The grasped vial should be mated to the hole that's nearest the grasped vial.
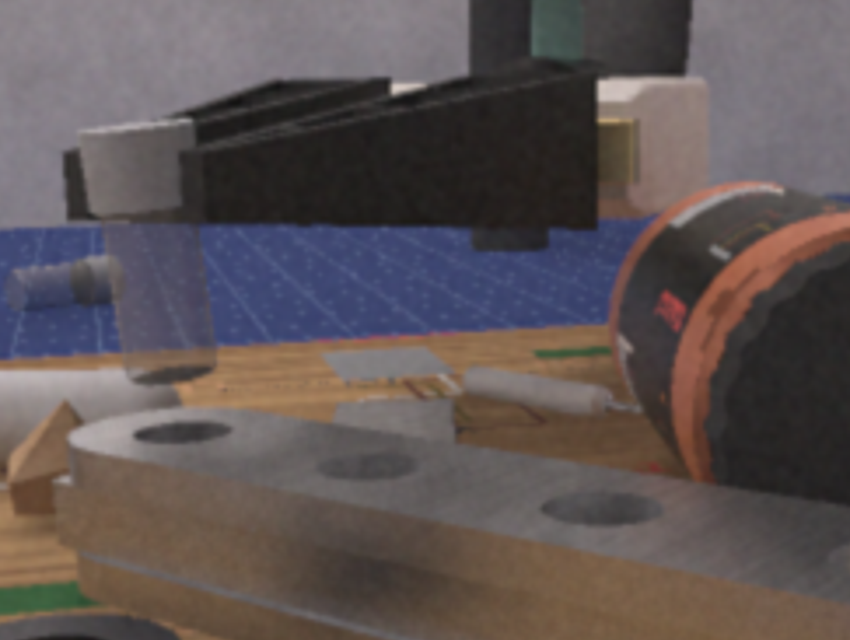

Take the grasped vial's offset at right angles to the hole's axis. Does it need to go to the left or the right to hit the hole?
right
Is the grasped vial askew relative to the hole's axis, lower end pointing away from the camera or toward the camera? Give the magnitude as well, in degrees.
away, 1 degree
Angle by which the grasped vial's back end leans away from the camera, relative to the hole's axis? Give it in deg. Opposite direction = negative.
-1
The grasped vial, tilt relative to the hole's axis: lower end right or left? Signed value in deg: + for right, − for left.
5
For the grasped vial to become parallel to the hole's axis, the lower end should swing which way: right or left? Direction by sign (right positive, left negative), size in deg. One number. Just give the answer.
-5
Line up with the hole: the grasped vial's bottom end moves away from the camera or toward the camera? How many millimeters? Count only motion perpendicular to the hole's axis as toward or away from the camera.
Unclear from this view: probably between 12.0 mm toward and 0.0 mm. I'd look again from closer, or from another side.
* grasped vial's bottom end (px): [172, 375]
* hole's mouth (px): [182, 432]
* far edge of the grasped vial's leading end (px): [172, 366]
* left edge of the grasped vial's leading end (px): [131, 380]
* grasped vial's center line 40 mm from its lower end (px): [138, 148]
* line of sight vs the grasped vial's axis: 78 degrees
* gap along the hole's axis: 8.9 mm
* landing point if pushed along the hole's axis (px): [175, 424]
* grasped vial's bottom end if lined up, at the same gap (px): [179, 382]
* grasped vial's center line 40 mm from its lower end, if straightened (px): [159, 146]
